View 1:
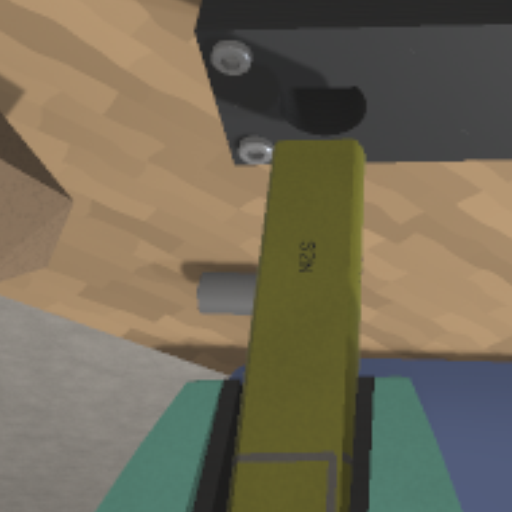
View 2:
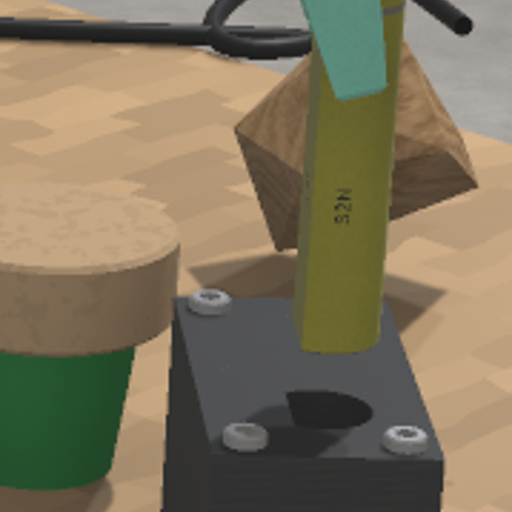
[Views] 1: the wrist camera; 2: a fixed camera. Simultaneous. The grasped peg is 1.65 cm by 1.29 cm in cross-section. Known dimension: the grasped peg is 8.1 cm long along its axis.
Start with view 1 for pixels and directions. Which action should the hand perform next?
It's lined up and straight, so push it straight in.
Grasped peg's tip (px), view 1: (319, 155)
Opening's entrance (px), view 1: (322, 105)
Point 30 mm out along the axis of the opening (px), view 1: (311, 238)
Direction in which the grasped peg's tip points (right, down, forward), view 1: [-0.01, -0.77, 0.63]
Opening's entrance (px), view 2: (320, 409)
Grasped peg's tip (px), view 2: (326, 337)
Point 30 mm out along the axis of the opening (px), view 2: (333, 229)
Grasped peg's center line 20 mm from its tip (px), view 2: (335, 216)
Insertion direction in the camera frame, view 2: [-0.06, 0.92, 0.38]
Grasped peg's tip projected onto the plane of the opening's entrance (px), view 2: (321, 409)
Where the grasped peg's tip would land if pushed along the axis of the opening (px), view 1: (323, 106)
